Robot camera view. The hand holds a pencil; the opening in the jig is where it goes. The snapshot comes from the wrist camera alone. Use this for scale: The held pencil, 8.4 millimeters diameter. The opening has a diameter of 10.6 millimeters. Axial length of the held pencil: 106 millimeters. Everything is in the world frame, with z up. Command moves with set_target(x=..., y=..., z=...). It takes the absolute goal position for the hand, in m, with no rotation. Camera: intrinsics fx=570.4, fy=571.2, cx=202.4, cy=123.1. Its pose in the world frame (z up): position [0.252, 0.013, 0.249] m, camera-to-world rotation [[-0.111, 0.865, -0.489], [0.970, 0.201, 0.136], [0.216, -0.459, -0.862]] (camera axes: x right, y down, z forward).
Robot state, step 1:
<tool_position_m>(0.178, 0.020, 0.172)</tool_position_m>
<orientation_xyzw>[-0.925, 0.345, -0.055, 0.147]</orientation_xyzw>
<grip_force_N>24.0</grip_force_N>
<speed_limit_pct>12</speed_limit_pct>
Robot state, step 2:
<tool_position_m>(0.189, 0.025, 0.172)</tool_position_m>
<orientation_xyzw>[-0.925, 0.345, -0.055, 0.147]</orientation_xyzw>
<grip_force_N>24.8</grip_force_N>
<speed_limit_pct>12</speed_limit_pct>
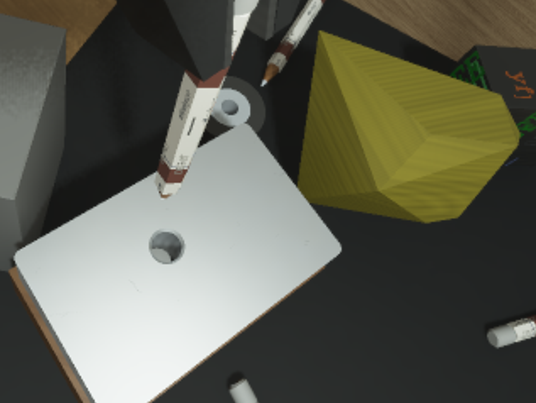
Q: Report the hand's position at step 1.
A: (0.178, 0.020, 0.172)
